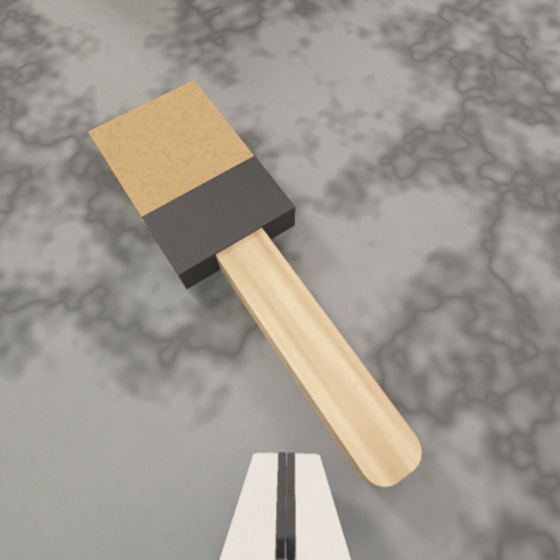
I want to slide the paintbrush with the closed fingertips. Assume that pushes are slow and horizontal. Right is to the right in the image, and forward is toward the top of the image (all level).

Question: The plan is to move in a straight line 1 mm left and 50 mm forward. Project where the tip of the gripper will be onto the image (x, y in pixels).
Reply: (282, 296)

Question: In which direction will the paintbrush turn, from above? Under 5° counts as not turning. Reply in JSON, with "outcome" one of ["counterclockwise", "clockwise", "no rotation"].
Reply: {"outcome": "counterclockwise"}
